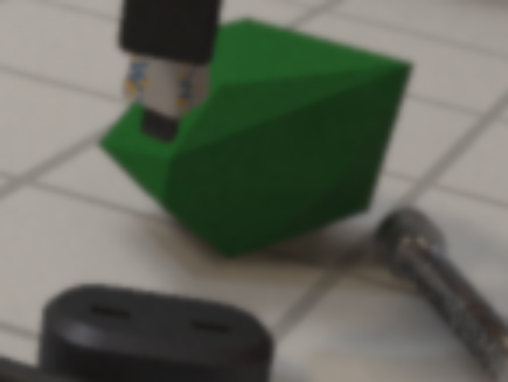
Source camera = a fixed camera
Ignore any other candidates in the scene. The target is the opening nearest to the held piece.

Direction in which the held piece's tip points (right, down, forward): [-0.16, 0.72, 0.68]
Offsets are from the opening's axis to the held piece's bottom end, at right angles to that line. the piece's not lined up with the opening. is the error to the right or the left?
to the right
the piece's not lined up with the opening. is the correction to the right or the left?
to the left
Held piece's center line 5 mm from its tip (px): (164, 94)
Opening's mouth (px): (111, 311)
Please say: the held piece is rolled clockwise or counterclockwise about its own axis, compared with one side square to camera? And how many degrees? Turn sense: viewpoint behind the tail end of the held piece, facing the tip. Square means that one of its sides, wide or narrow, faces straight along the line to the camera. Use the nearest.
Unclear from this view: somewhere between 38.0 degrees clockwise and 9.0 degrees counterclockwise. I'd look again from closer, or from another side.
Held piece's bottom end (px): (157, 136)
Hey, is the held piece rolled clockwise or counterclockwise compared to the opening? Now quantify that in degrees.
Hard to tell from this view: probably between 48.0 degrees clockwise and 1.0 degrees clockwise. I'd look again from closer, or from another side.
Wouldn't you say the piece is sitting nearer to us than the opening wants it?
Yes
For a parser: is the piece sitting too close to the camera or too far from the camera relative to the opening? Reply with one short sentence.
It is too close to the camera.
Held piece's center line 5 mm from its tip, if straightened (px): (164, 90)
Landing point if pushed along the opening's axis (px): (130, 322)
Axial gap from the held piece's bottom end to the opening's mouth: 22.1 mm
